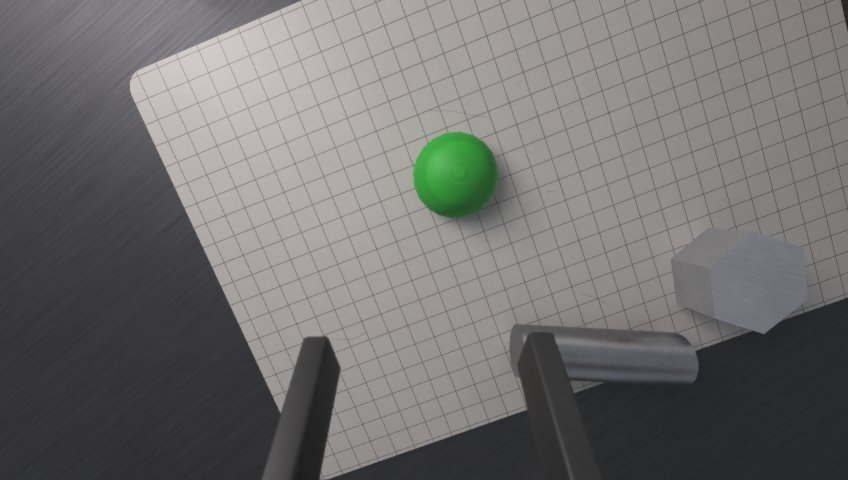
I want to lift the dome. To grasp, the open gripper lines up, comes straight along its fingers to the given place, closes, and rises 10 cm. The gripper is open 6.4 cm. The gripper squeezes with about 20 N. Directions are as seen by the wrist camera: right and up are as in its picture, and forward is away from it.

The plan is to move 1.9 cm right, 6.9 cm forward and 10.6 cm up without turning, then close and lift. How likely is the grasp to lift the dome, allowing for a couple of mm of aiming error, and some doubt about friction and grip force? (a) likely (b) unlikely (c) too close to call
b
